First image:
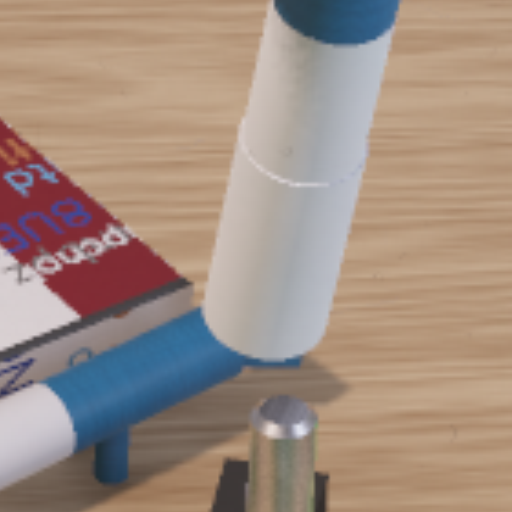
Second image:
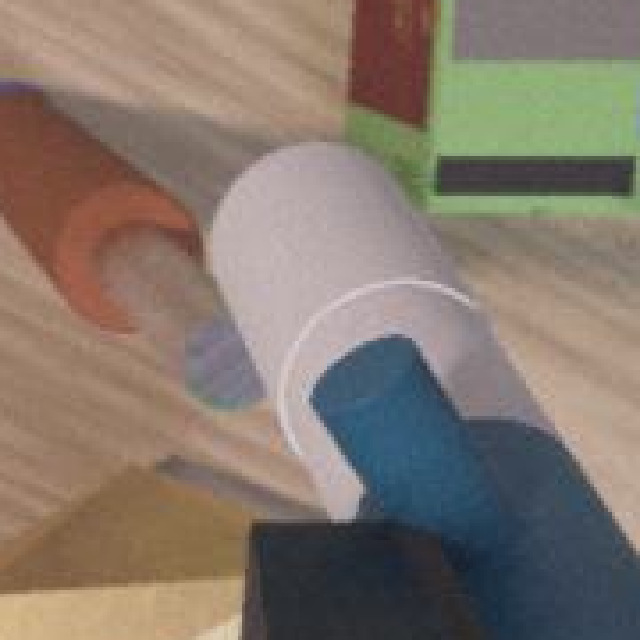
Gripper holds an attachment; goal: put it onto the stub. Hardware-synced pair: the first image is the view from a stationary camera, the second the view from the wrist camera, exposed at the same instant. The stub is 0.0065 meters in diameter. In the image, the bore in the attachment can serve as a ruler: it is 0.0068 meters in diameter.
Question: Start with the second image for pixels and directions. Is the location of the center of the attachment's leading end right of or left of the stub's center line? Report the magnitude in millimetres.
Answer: 3.4 mm right

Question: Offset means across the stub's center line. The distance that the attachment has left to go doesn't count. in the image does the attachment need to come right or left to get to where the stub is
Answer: left

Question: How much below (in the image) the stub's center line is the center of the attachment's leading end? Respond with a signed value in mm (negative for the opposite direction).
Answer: -8.5

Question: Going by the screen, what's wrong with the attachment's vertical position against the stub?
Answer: It's high

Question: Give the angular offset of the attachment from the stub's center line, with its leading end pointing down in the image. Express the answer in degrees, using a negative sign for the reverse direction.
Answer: -12

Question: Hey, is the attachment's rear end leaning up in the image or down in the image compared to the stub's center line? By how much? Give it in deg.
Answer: 12° down
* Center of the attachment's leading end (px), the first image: [264, 315]
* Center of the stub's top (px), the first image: [284, 410]
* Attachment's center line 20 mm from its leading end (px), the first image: [296, 173]
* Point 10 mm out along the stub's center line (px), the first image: [288, 328]
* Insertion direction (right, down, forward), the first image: [-0.03, 0.80, 0.61]
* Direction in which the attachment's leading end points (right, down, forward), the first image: [-0.15, 0.68, 0.72]
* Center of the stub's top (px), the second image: [234, 363]
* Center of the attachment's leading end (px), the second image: [309, 238]
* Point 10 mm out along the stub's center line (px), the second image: [262, 391]
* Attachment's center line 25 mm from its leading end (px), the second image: [395, 392]
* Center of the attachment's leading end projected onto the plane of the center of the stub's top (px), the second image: [294, 228]
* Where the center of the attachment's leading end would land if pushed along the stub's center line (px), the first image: [262, 353]

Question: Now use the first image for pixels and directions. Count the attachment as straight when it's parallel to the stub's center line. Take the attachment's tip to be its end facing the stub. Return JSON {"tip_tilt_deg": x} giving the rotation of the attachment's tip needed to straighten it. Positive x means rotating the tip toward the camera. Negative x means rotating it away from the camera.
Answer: {"tip_tilt_deg": 9}
